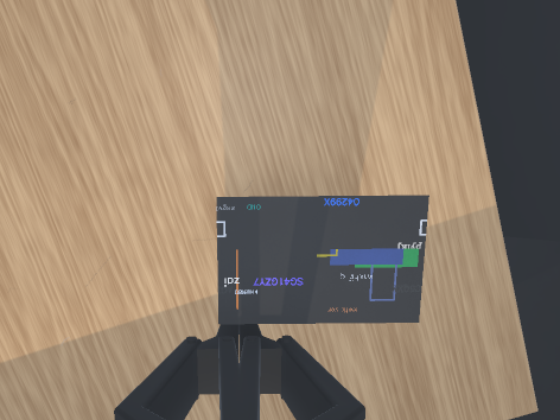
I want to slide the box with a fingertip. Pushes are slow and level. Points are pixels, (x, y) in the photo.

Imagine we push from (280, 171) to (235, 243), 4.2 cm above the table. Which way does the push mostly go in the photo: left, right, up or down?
down

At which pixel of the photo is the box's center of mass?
(298, 248)

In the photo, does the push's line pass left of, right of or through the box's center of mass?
Left of it

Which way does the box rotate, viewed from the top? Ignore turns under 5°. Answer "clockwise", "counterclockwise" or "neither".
counterclockwise
